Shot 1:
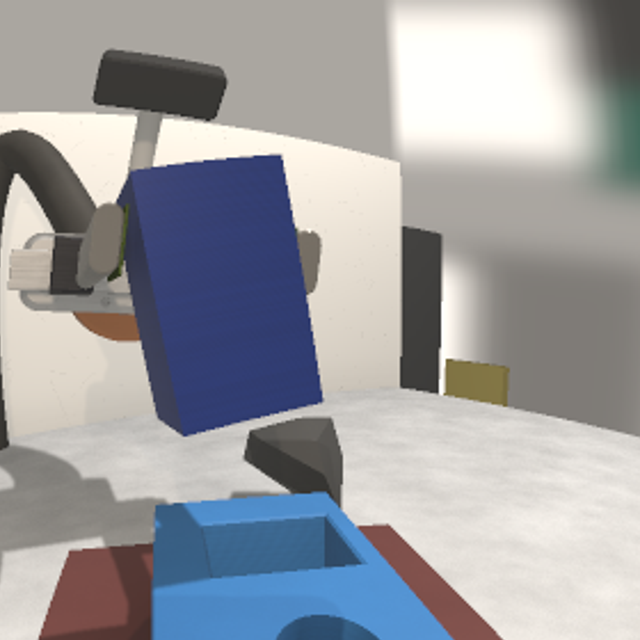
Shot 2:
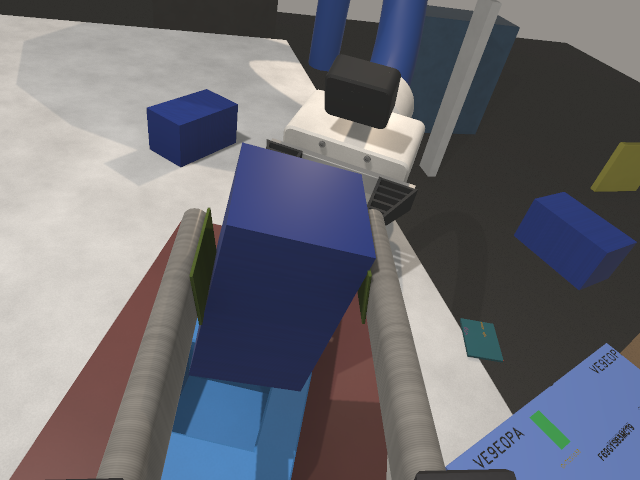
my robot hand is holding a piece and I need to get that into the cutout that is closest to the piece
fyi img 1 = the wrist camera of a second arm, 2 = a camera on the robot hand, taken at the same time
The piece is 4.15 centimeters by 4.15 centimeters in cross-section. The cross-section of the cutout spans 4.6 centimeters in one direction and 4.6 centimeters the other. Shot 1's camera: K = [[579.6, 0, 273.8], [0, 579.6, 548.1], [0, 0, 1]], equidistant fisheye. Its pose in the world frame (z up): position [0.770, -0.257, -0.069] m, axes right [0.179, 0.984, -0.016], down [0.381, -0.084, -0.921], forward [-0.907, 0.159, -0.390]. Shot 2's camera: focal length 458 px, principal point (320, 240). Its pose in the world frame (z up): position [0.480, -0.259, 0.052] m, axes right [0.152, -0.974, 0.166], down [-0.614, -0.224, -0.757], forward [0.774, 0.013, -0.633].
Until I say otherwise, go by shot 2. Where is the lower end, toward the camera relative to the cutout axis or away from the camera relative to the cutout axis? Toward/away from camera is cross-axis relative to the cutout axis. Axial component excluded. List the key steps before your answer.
Shot 2: lower end at (250, 336), cutout at (218, 390)
Shot 1: lower end at (233, 410), cutout at (276, 541)
Let g be the gap along the axis, d the offset away from shot 2's camera, and s the offset to the right in shot 2
s ≈ 12.0 mm
In shot 2 it looks 19.9 mm out along the axis: 0.52 g + 0.85 d - 0.04 s = 19.9
In shot 1 it looks 40.6 mm out along the axis: 0.93 g - 0.35 d - 0.15 s = 40.6
Solving: g = 44.4 mm, d = -3.2 mm
So: toward
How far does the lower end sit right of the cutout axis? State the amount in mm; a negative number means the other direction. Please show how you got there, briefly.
Lower end at (250, 336), cutout at (218, 390)
Gap along the axis ≈ 44.5 mm
Pushed straight in, it lands at (244, 397)
Its miss has a component of 26.4 px right
Scale that way ≈ 2.2 px/mm
Offset = 26.4 / 2.2 = 12.0 mm
So: 12.0
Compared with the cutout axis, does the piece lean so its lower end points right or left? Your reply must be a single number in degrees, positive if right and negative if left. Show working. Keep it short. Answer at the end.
Lower end at (250, 336)
50 mm back along its center line: (283, 248)
If it were straight, that would be at (261, 242)
The difference has a component of 22.7 px right
At about 3.04 px/mm, that's 22.7 / 3.04 = 7.5 mm
Its top leans asin(7.5 / 50) = 9° that way, so its lower end points left
So: -9
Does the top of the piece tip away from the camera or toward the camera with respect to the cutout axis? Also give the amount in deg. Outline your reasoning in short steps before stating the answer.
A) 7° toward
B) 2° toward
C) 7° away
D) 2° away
Lower end at (250, 336)
50 mm back along its center line: (283, 248)
If it were straight, that would be at (261, 242)
The difference has a component of 3.4 px toward the camera
At about 2.0 px/mm, that's 3.4 / 2.0 = 1.7 mm
Its top leans asin(1.7 / 50) = 2° that way, so its lower end points away from the camera
So: B
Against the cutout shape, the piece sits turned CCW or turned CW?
CCW
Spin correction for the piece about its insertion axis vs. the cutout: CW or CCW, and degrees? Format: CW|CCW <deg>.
CW 11
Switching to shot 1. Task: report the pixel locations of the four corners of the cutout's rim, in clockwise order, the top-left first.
(202, 523), (325, 513), (363, 563), (213, 577)
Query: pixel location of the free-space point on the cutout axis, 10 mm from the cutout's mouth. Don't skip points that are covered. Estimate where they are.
(275, 513)
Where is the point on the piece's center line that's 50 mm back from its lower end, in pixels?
(203, 250)
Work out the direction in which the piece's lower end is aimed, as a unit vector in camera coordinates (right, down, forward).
[0.17, 0.90, 0.41]
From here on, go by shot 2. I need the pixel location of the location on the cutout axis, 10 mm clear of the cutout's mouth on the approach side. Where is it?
(218, 377)
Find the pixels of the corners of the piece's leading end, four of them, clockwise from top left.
(206, 288), (300, 306), (300, 391), (188, 375)
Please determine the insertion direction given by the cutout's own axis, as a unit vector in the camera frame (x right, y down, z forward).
[-0.17, 0.76, 0.63]
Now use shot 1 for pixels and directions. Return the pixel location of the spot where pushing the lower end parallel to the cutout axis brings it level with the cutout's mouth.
(239, 543)
